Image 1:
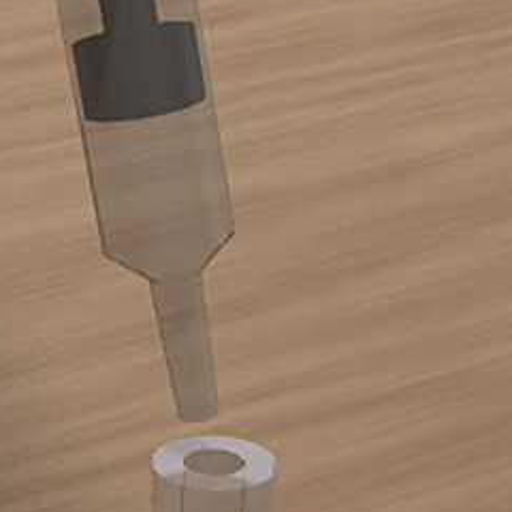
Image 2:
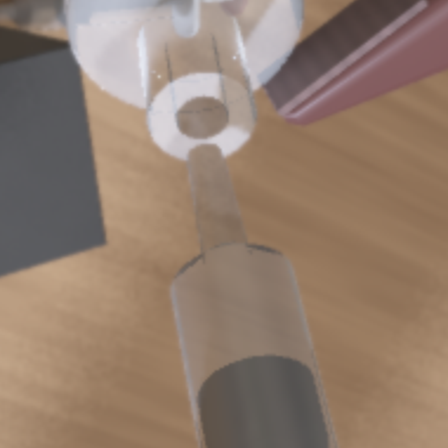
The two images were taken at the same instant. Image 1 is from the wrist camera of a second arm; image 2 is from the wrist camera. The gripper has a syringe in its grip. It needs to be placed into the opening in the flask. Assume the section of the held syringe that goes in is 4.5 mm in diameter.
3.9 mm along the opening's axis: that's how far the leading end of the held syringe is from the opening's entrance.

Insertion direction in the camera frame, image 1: [0.00, 0.96, 0.26]
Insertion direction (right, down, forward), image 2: [-0.07, -0.54, 0.84]
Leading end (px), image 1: (199, 414)
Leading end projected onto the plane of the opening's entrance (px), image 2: (200, 131)
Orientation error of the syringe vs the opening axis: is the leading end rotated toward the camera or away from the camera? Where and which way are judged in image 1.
Toward
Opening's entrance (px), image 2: (202, 117)
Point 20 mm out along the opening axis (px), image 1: (220, 238)
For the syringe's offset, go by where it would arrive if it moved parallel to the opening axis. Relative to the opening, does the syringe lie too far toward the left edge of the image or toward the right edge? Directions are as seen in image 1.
It lies too far toward the left edge.
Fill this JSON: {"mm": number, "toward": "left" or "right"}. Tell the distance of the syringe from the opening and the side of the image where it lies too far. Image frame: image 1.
{"mm": 1, "toward": "left"}
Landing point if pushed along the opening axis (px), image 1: (198, 456)
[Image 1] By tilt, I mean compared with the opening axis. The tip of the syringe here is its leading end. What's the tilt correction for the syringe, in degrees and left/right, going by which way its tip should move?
11° left
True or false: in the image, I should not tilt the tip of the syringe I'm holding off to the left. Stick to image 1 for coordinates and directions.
False
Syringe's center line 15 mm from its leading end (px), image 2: (231, 279)
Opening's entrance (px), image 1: (214, 461)
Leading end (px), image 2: (204, 156)
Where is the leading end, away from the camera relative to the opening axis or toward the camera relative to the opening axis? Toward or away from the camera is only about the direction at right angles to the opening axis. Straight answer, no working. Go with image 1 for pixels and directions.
Away
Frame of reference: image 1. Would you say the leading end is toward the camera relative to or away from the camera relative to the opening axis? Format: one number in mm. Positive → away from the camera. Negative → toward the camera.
1
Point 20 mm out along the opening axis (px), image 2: (224, 253)
